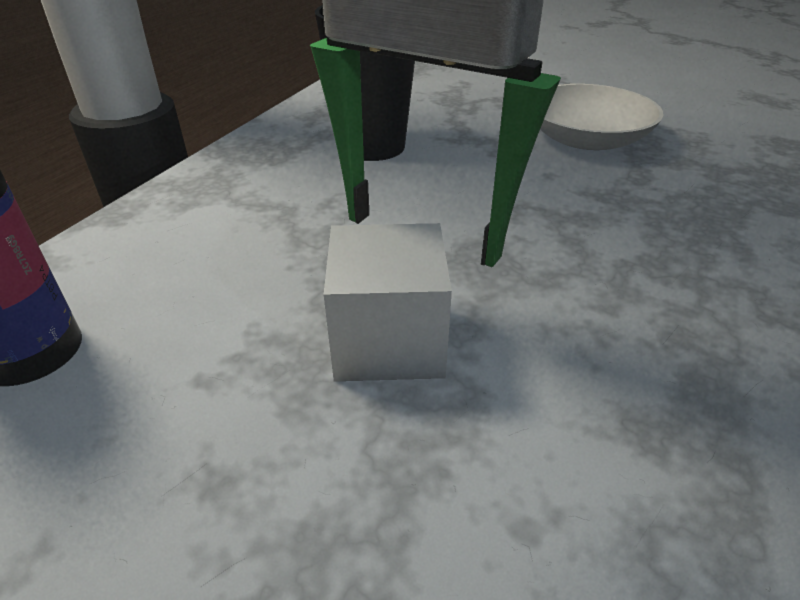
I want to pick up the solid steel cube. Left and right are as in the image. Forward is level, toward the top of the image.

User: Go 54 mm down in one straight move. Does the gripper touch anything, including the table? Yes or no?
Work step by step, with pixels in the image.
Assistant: Path of the gripper's tip: [421, 238] to [419, 318]
Height above the table: 49 mm to -6 mm
After 49 mm, a finger hits the table at [362, 294].
Answer: Yes
